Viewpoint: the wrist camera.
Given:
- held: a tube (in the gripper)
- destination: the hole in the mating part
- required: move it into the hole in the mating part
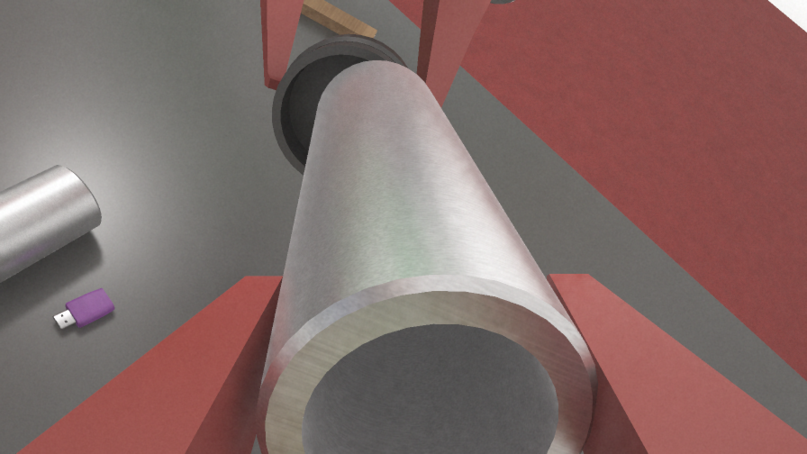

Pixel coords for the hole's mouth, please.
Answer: (344, 120)

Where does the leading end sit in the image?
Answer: (377, 123)

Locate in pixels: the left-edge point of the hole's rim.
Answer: (280, 120)

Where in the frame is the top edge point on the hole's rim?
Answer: (341, 54)

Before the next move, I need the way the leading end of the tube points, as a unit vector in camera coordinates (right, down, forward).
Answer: [-0.09, -0.43, 0.90]

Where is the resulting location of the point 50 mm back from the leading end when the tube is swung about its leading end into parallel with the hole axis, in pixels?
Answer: (370, 168)

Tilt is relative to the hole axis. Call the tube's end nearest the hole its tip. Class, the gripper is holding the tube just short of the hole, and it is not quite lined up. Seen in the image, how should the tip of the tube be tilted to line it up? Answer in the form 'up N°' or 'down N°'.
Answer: down 4°

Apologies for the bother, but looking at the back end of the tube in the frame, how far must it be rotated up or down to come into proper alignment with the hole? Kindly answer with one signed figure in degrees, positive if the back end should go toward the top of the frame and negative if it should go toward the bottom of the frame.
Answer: +4°

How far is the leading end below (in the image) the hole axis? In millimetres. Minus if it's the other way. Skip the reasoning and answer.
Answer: -0.1

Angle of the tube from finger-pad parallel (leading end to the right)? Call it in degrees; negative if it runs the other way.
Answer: -6

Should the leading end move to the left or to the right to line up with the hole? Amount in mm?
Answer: Left, 10.3 mm

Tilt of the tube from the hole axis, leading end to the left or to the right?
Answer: Left

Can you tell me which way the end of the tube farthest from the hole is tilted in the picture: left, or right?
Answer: Right
